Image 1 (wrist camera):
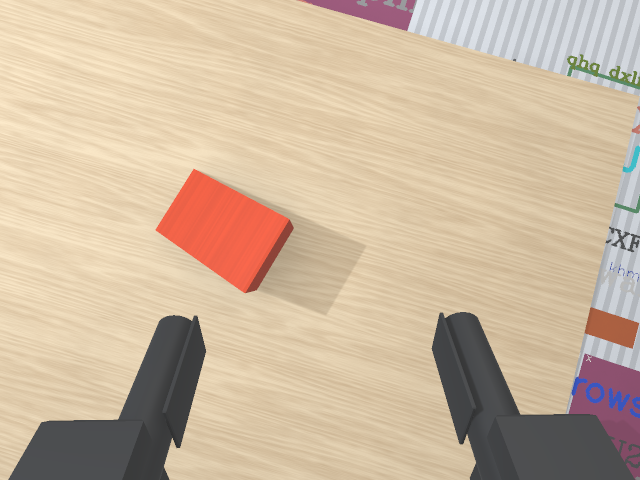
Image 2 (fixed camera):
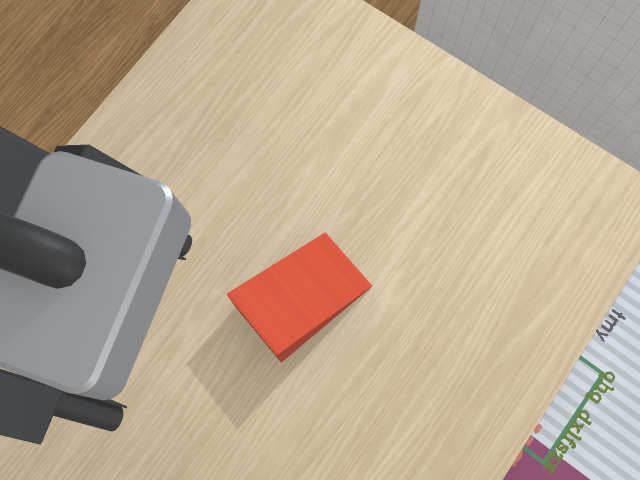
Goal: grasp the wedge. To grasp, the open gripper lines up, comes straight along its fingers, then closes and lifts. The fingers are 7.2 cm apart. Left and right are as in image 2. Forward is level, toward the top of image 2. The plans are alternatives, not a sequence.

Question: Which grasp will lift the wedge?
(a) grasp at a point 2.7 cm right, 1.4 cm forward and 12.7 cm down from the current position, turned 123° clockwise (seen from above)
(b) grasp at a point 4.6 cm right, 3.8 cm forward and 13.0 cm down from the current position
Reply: (a)
